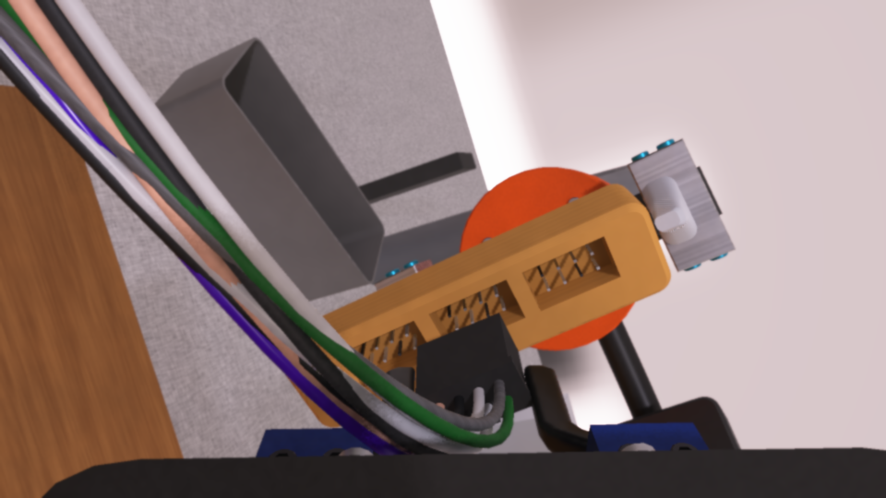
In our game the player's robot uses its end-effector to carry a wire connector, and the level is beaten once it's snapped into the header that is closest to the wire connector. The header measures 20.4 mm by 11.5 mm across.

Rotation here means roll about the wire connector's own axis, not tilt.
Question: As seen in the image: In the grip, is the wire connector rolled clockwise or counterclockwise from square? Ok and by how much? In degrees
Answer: 25 degrees counterclockwise
